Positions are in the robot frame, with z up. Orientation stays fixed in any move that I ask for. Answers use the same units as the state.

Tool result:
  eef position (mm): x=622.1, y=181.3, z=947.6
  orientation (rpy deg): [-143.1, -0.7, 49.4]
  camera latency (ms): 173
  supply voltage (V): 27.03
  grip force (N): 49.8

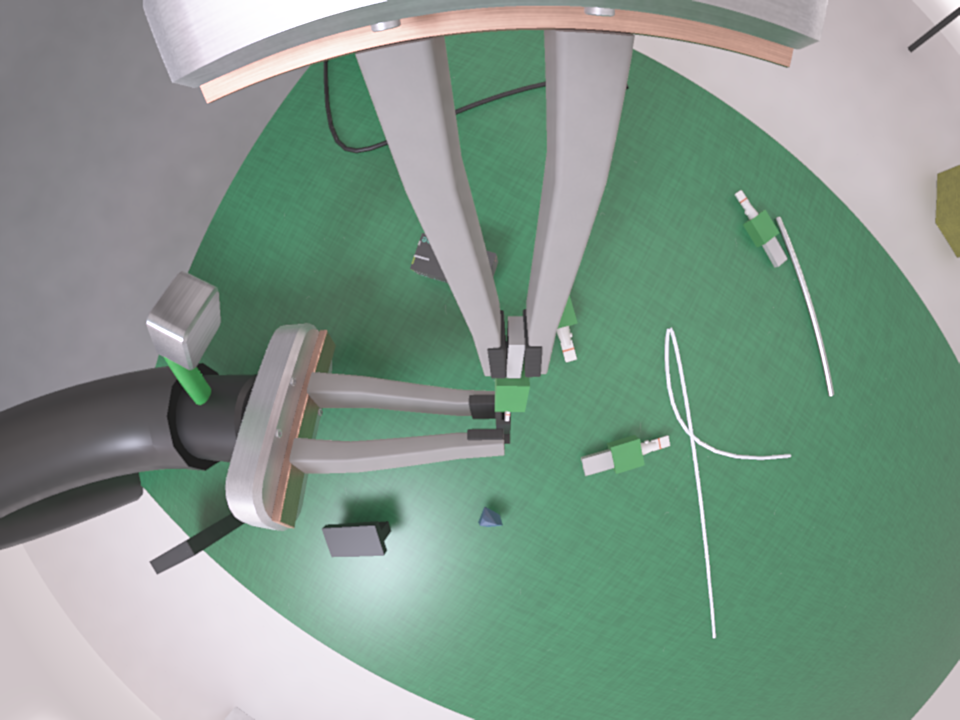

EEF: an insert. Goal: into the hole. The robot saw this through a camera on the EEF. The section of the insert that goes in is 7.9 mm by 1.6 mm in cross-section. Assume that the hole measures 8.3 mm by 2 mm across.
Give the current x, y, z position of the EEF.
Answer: x=622.1, y=181.3, z=947.6
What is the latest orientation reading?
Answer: [-143.1, -0.7, 49.4]
